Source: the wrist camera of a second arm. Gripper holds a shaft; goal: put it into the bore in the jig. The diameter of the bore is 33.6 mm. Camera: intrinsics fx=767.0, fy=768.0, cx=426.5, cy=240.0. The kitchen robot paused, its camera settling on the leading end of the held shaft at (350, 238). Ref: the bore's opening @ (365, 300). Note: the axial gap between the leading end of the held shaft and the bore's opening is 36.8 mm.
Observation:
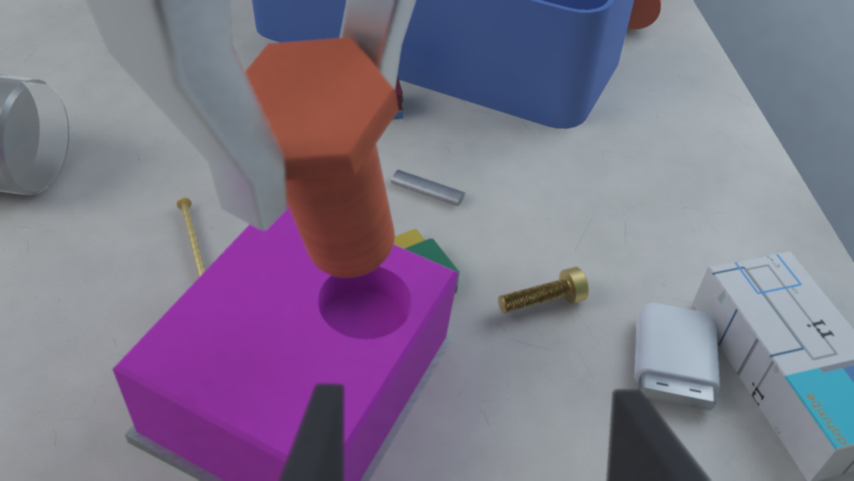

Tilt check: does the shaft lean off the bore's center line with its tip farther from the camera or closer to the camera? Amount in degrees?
farther, 12.0°
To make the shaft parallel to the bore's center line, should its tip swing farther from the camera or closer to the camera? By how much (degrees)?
closer, 12.0°
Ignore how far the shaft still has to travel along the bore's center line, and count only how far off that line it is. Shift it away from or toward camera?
Away
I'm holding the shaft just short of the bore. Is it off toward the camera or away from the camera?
It's off toward the camera.
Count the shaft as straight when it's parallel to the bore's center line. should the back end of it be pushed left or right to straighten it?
right
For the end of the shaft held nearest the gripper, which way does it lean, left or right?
left
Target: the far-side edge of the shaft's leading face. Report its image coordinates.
(350, 200)
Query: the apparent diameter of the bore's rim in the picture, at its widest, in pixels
94 px
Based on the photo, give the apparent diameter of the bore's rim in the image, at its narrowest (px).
74 px
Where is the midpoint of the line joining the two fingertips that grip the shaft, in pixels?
(313, 148)
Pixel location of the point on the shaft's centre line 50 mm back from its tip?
(320, 142)
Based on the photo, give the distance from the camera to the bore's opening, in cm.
27.7 cm
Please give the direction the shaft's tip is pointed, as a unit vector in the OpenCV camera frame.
[0.07, 0.50, 0.86]
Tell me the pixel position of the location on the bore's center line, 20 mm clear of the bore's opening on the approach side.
(367, 264)
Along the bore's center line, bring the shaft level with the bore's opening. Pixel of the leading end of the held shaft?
(348, 307)
